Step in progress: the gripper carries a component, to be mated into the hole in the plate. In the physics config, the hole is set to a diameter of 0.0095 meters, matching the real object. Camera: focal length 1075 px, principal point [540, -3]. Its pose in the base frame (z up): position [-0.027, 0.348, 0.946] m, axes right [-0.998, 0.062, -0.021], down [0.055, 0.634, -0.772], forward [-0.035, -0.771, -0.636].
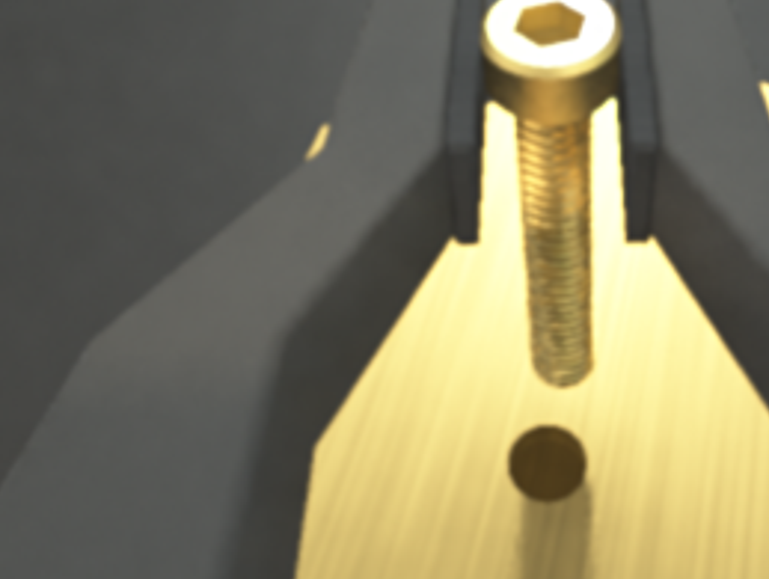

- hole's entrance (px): [547, 462]
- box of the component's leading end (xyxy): [530, 332, 595, 389]
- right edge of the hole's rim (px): [587, 461]
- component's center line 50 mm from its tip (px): [550, 37]
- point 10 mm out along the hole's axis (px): [545, 417]
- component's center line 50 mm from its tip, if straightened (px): [558, 43]
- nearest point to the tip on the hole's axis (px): [546, 423]
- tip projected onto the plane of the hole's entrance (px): [563, 400]
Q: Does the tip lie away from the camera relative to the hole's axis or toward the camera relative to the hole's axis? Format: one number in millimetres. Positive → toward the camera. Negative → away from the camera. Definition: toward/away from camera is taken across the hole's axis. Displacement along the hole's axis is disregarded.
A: -7.8
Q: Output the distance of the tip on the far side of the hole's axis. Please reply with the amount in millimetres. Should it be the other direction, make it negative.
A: 7.8
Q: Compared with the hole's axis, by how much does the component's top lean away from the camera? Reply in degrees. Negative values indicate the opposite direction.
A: 1
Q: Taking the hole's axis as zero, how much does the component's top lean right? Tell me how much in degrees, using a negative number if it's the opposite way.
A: -1
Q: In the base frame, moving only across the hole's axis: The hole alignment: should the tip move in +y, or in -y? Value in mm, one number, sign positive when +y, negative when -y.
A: 7.7
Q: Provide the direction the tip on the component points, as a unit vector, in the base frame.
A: [-0.01, 0.02, -1.00]
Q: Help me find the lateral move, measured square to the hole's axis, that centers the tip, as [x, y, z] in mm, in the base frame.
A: [2.5, 7.7, 0.0]
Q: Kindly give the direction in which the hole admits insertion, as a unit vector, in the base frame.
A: [0.00, 0.00, -1.00]
